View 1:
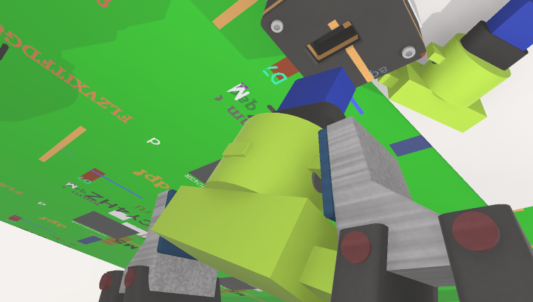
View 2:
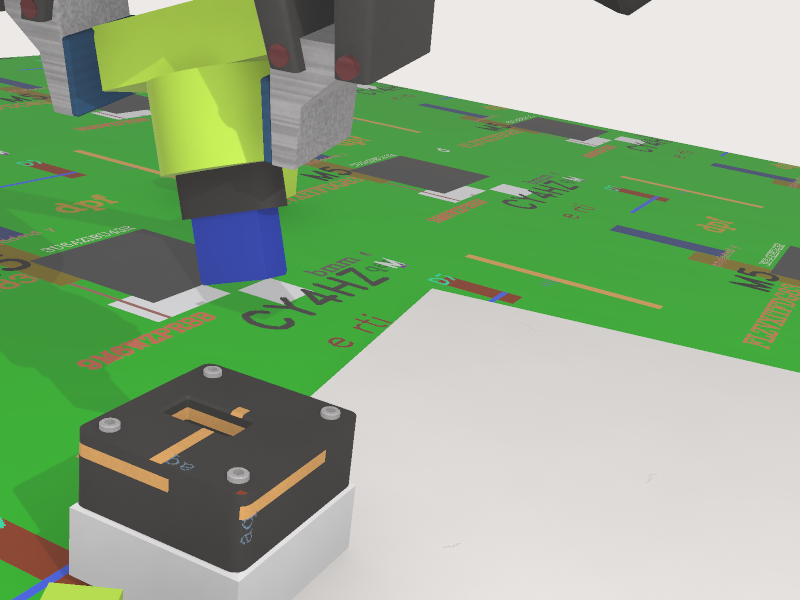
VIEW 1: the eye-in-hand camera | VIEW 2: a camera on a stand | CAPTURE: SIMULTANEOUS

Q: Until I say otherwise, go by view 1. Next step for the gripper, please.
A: Tilt the grasped component's back end 19.5° right and 5.5° towards the camera, pivoting on its tip. Move the grasped component 2.0 mm right and 7.6 mm away from the camera. Then push it straight in.
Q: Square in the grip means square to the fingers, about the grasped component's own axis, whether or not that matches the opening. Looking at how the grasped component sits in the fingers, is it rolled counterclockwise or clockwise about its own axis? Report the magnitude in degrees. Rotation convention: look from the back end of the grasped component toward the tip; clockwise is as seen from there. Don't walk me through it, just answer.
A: clockwise, 1.1°
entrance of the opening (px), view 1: (332, 44)
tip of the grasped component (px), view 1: (324, 83)
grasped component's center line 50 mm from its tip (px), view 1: (247, 223)
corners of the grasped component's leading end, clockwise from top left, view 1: (297, 79), (342, 66), (355, 87), (310, 97)
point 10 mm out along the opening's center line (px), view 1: (331, 59)
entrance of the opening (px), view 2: (208, 415)
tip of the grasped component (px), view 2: (244, 280)
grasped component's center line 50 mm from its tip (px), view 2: (211, 59)
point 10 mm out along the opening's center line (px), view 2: (210, 376)
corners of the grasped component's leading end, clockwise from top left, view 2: (203, 285), (224, 280), (285, 274), (265, 279)
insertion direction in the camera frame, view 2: [-0.12, 0.93, 0.34]
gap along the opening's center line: 32.6 mm
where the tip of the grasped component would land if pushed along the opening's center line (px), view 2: (235, 407)
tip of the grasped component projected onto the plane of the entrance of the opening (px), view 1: (327, 26)
